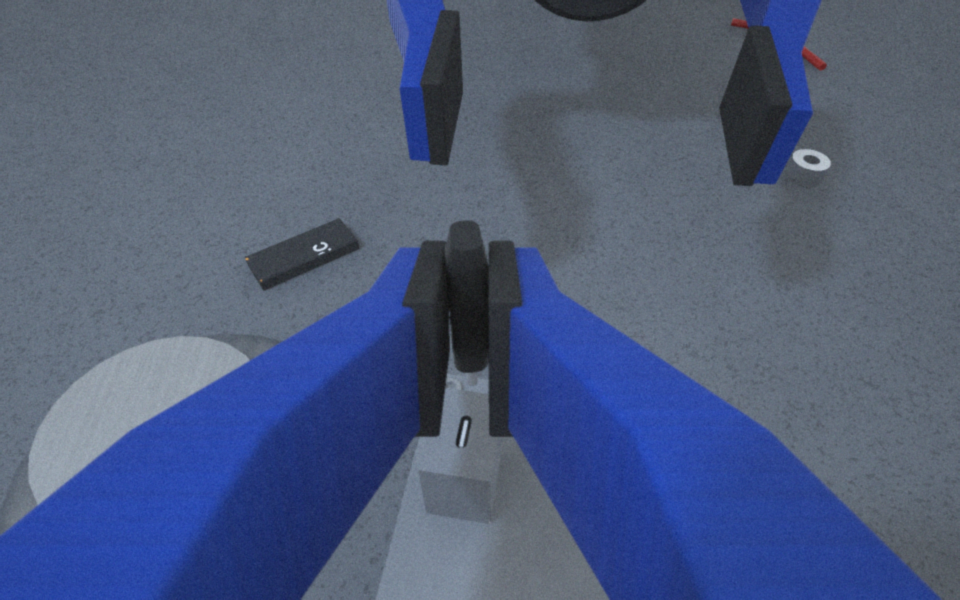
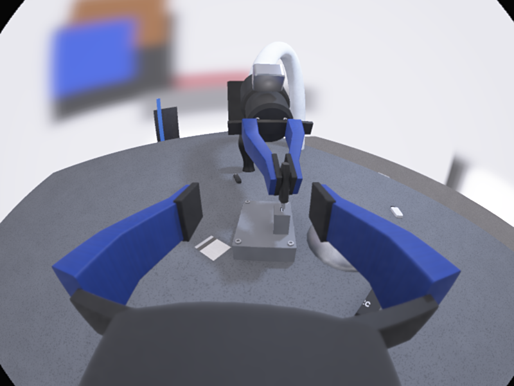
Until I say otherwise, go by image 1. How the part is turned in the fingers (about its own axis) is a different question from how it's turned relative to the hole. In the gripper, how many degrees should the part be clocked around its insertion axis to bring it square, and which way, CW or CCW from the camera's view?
8° CW

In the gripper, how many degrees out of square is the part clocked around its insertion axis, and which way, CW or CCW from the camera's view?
8° CCW

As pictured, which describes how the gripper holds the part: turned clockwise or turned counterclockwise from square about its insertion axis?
It's held turned counterclockwise from square.

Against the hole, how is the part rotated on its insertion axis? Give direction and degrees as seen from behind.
Anticlockwise 17°

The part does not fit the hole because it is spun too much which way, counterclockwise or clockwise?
counterclockwise

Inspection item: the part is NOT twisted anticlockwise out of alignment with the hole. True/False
False

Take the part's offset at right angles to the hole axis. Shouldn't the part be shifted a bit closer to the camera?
Yes

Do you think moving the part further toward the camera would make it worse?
No

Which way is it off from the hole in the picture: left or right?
Right

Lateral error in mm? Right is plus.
2.1 mm
